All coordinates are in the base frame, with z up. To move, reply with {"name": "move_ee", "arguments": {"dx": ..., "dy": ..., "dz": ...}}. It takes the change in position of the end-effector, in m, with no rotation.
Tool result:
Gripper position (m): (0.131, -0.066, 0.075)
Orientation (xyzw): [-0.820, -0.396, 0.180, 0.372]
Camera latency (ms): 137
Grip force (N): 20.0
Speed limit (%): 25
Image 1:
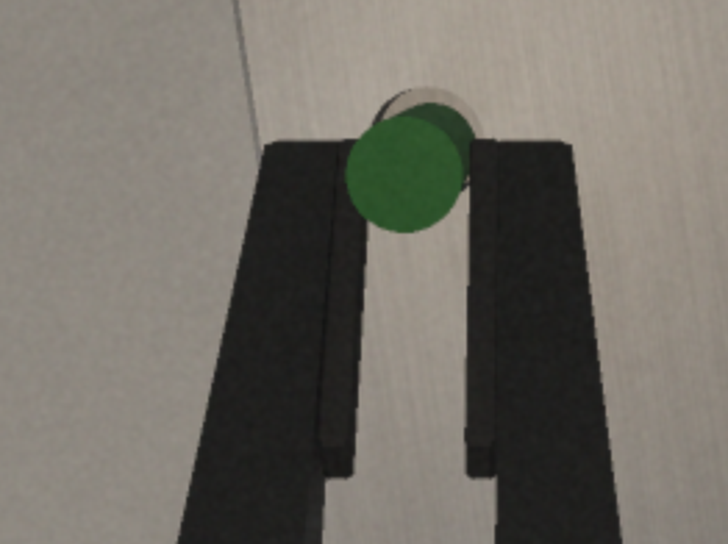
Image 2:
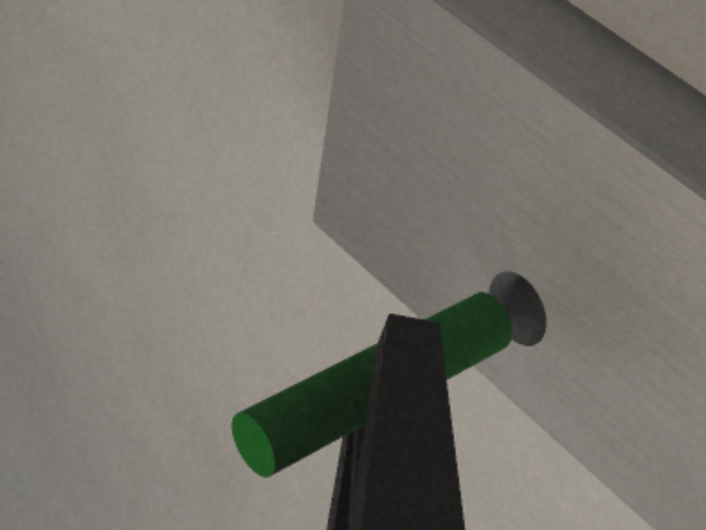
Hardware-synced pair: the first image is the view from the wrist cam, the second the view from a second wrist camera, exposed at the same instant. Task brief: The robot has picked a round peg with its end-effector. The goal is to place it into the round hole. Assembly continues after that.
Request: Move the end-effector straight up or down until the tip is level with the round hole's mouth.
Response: {"name": "move_ee", "arguments": {"dx": 0.000, "dy": 0.000, "dz": -0.004}}
